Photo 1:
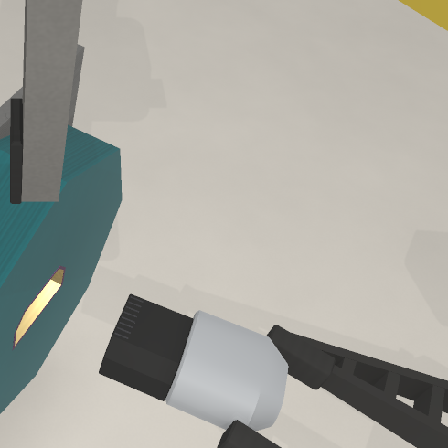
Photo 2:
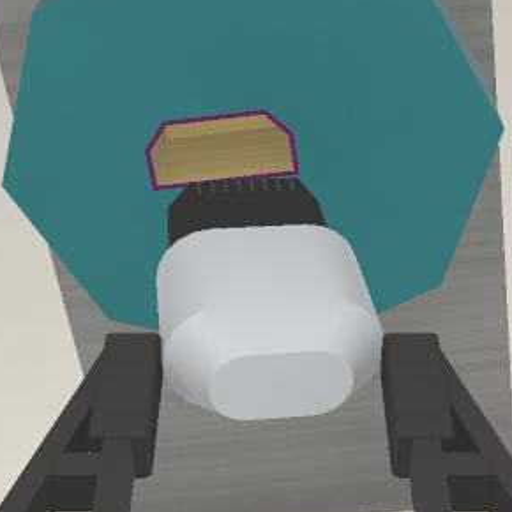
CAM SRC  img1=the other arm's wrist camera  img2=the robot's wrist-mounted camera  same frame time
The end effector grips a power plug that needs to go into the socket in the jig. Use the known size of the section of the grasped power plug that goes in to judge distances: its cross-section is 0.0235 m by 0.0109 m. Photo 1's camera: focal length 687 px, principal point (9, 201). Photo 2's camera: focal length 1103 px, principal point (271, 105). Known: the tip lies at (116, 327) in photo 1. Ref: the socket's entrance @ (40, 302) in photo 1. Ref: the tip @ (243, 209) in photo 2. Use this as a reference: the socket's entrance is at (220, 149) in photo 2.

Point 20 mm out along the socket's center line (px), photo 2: (213, 211)
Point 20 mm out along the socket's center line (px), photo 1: (106, 340)
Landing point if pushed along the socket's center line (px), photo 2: (247, 146)
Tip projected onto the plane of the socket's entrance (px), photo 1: (49, 290)
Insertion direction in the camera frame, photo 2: [0.01, -0.45, 0.89]

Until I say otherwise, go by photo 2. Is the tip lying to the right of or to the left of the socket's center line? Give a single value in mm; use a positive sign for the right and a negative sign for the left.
4.7
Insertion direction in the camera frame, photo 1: [-0.83, -0.43, 0.34]

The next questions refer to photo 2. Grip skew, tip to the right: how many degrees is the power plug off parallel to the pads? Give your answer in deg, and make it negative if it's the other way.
-8

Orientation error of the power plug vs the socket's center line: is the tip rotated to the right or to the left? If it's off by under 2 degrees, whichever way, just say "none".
Left

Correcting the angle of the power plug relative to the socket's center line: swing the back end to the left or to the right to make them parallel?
Left

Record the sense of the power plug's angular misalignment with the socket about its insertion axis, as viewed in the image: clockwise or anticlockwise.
clockwise

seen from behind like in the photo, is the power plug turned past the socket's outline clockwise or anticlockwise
clockwise
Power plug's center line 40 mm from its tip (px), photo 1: (270, 391)
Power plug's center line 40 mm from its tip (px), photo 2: (279, 374)

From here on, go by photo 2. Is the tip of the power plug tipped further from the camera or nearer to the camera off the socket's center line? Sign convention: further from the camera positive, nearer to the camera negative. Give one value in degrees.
2

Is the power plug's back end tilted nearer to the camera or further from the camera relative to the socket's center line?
Nearer

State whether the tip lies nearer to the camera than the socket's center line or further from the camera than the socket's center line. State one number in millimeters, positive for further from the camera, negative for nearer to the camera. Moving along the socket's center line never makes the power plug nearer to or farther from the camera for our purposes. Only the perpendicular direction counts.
-1.0

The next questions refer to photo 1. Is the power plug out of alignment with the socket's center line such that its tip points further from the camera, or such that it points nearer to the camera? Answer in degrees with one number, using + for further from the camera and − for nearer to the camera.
-5

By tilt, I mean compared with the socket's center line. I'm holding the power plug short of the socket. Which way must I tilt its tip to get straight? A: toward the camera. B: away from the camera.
B
